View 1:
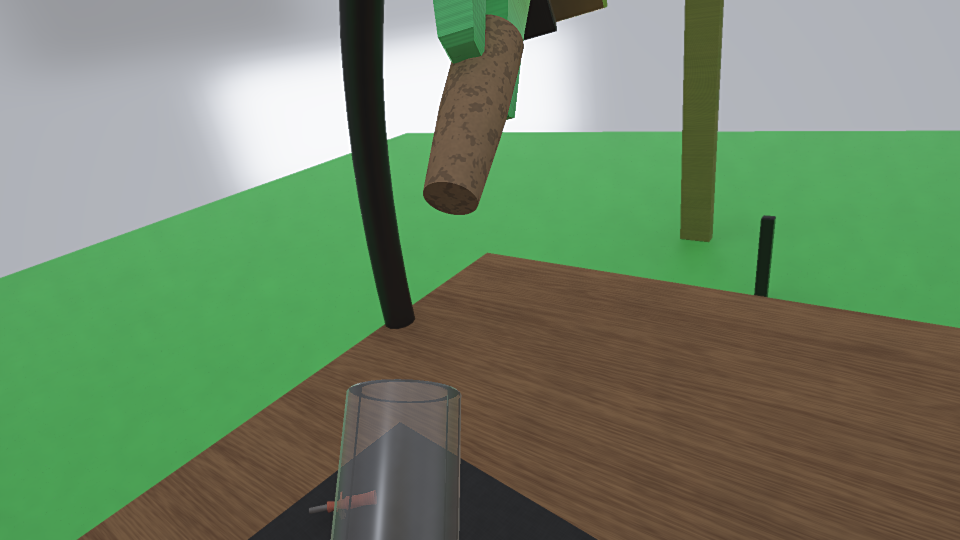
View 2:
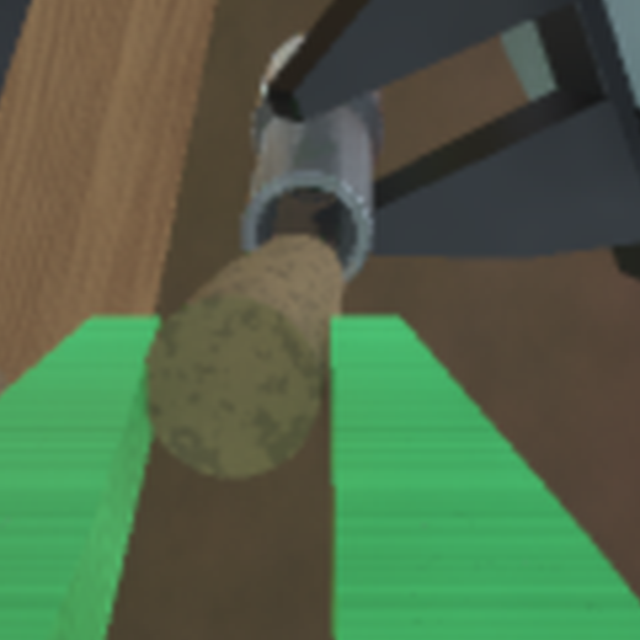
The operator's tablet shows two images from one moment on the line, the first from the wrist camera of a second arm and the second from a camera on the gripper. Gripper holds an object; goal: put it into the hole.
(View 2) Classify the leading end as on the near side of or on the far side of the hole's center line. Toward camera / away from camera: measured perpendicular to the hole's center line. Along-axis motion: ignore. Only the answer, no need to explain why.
near side
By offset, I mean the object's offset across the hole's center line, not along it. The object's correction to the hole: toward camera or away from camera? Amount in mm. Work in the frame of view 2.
Away from camera, 7.7 mm.
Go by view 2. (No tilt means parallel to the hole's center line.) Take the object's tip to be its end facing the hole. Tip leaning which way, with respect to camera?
Away from the camera.
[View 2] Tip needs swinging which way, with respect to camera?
Toward the camera.
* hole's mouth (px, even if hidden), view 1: (404, 392)
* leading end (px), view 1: (450, 199)
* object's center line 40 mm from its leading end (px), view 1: (487, 57)
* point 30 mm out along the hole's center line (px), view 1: (413, 240)
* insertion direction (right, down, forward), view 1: [0.00, 0.90, -0.43]
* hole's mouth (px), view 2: (306, 235)
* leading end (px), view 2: (296, 280)
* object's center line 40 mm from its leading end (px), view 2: (239, 371)
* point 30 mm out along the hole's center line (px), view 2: (297, 315)
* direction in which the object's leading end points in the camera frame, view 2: [0.11, 0.01, 0.99]
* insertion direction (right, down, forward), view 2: [0.03, -0.16, 0.99]
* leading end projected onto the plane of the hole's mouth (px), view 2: (308, 185)
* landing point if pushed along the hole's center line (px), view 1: (445, 388)
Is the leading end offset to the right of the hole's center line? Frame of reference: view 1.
yes
